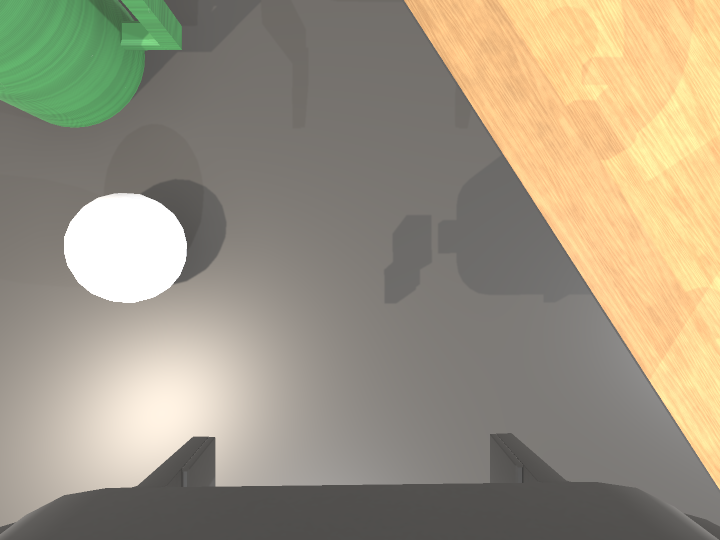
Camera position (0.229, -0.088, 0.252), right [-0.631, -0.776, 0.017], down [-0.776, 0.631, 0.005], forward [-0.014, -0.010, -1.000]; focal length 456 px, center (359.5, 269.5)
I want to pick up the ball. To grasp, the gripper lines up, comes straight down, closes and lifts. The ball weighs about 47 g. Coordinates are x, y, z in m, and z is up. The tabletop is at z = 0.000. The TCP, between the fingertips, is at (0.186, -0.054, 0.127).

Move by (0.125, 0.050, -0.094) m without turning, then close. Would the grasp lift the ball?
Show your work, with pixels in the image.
Open fingertips: (25, 245) and (184, 244)
Their height above the table: 0.032 m
Way in: clear.
The fingers overlap it by 0.021 m from their tips.
Width at the pads: 0.051 m
Once gripped, the pads press on it about 10° from head-on.
Weight: about 47 g
Center of mass: (128, 248), 0.002 m horizontally from the middle of where it's gripped
The pads can hold that.
Answer: Yes.
